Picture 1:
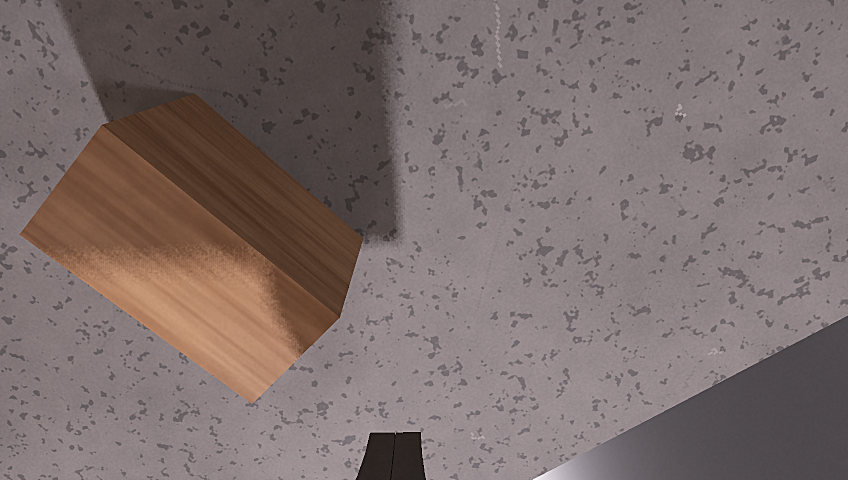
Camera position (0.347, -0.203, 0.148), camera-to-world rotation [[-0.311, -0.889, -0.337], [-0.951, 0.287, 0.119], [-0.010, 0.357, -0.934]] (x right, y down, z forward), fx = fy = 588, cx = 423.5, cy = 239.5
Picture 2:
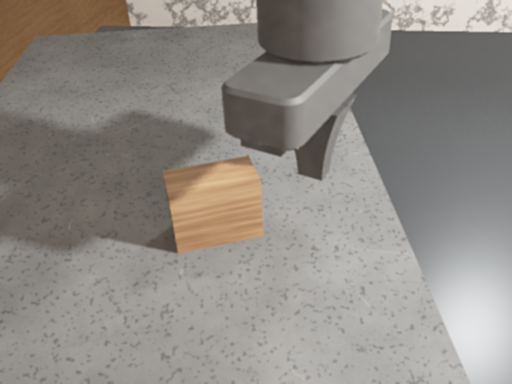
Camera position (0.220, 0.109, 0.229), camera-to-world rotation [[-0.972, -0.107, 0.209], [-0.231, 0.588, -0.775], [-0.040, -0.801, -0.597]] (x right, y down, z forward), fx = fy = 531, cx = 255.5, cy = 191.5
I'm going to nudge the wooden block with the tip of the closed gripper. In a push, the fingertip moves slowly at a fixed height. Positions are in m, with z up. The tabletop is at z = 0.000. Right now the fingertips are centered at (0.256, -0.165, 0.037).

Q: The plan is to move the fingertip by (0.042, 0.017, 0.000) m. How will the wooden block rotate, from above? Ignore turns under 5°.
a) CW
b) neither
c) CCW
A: b
